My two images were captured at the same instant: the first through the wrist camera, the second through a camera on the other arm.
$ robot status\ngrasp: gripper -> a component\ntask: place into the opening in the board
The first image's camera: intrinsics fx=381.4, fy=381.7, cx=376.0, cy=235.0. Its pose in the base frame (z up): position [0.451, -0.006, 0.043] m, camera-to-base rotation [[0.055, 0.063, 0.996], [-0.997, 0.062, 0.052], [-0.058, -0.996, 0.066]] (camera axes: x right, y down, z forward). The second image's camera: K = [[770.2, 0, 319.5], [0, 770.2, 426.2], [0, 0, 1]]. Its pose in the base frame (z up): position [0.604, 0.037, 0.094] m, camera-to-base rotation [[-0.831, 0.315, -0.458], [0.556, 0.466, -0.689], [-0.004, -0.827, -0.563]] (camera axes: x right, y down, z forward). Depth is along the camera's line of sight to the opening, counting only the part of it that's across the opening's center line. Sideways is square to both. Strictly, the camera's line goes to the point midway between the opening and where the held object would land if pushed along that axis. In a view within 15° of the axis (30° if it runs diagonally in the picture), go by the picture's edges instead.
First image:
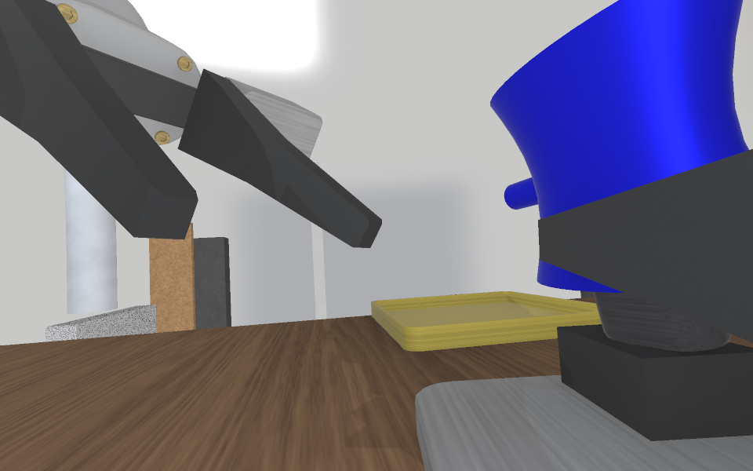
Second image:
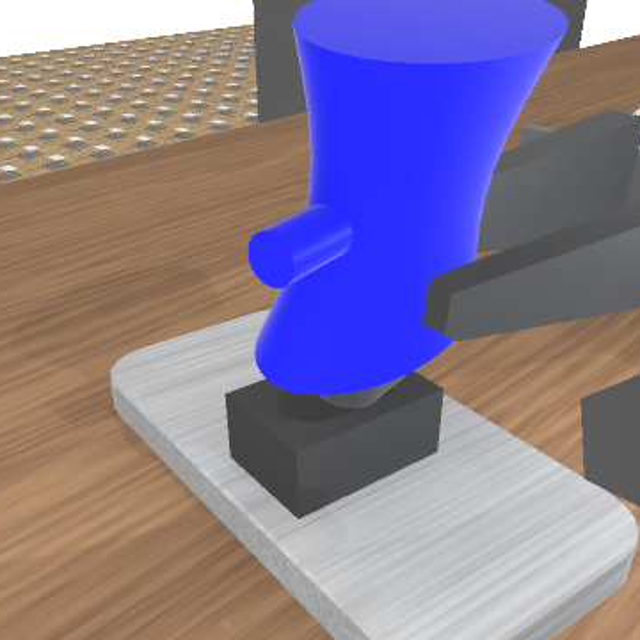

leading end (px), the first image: (661, 335)
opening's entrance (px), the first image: (642, 336)
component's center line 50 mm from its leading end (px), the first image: (596, 95)
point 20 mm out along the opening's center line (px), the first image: (632, 243)
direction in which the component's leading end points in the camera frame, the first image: [0.25, 0.97, -0.02]
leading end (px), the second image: (361, 374)
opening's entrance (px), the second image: (334, 391)
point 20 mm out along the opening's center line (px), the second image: (335, 286)
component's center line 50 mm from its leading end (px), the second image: (427, 88)
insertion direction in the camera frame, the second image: [0.00, 0.83, 0.56]
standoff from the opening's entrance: 1 mm
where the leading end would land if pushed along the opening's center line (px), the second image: (360, 380)
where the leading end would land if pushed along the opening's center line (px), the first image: (662, 342)

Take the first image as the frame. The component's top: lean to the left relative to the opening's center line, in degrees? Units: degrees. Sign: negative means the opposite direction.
8

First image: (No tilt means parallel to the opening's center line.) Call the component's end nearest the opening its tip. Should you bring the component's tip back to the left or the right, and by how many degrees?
The left, 8°

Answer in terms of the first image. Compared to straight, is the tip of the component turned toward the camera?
No

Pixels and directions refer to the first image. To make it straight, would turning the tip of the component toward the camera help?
Yes

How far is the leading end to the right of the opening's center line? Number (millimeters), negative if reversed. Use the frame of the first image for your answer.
3

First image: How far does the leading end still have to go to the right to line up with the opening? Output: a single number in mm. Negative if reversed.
-3

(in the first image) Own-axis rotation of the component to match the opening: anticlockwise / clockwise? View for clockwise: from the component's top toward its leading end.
clockwise

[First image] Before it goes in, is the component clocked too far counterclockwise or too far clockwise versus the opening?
counterclockwise

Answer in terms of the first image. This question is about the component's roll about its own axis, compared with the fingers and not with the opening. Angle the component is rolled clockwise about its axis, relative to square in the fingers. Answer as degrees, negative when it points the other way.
-18

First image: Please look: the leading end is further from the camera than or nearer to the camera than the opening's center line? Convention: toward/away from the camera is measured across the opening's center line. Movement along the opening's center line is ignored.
nearer

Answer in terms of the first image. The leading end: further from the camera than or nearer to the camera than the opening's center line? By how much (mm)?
nearer, 5 mm

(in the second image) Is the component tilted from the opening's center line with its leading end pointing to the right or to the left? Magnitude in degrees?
left, 9 degrees

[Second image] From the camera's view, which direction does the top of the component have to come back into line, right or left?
Left
